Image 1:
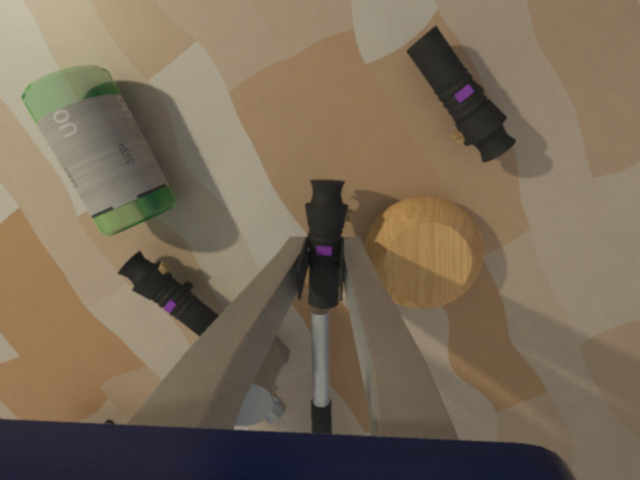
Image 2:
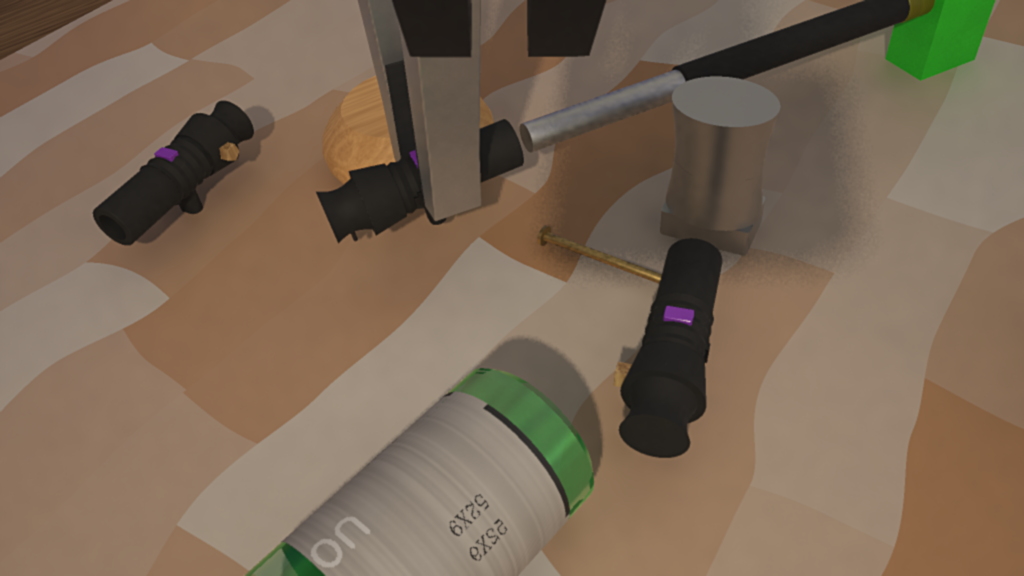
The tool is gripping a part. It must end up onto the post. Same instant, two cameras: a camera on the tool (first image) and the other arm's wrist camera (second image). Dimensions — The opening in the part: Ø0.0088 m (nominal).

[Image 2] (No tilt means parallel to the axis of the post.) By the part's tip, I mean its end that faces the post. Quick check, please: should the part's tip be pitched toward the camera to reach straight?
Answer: No
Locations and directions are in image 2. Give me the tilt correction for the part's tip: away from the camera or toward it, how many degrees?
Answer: Away from the camera, 5°
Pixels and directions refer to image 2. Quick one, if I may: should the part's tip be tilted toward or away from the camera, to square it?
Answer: Away
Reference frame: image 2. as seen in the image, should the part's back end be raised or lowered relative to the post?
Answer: it should be raised.
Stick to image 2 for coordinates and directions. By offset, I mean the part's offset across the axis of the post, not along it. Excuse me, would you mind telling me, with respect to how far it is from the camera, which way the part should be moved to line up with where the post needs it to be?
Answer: Nearer the camera
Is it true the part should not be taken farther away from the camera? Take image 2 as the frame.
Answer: Yes
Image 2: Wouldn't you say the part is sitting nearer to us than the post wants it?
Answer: No
